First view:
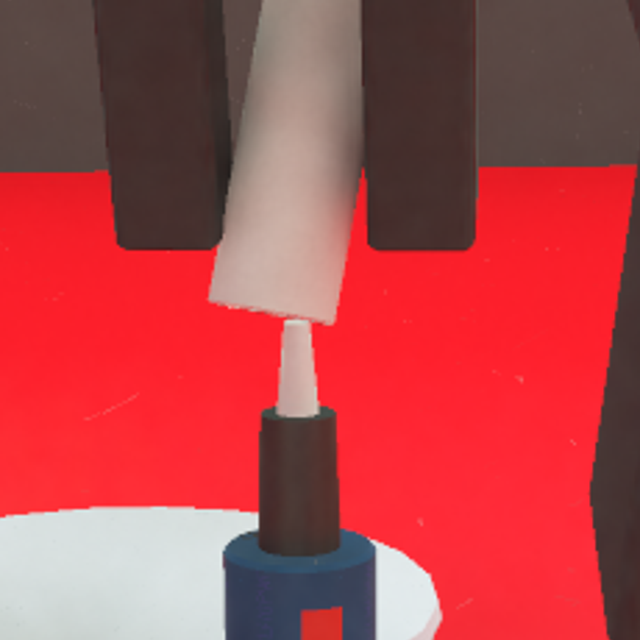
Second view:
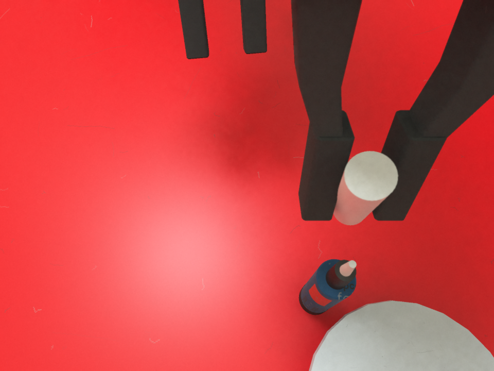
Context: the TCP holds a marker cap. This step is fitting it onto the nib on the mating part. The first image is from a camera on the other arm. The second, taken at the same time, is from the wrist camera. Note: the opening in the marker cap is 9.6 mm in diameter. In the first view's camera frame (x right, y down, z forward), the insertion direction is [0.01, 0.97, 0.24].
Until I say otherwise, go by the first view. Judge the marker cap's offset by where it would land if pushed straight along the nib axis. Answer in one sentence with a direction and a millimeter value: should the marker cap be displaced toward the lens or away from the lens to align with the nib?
It should be displaced 19 mm away from the lens.
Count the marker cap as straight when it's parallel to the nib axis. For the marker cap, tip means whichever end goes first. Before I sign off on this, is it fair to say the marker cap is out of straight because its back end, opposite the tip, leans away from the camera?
Yes
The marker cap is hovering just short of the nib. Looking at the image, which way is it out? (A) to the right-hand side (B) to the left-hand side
B
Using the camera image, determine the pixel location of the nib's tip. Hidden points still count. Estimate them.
(296, 322)
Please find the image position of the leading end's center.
(270, 314)
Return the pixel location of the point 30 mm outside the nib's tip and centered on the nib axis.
(292, 23)
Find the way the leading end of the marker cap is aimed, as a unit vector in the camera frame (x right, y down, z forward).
[-0.18, 0.98, 0.04]
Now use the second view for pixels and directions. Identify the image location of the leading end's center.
(349, 208)
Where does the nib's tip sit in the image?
(352, 264)
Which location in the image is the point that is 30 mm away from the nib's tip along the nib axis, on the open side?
(383, 236)
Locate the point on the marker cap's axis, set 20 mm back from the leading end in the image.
(356, 197)
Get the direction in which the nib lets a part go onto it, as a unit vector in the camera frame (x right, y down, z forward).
[0.00, 0.45, 0.90]
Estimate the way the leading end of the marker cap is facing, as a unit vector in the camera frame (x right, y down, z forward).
[0.17, 0.24, 0.96]
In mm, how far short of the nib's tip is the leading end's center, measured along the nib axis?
4 mm
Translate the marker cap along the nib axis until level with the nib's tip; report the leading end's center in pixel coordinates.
(346, 213)
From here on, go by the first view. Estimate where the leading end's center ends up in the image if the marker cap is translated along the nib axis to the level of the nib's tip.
(271, 359)
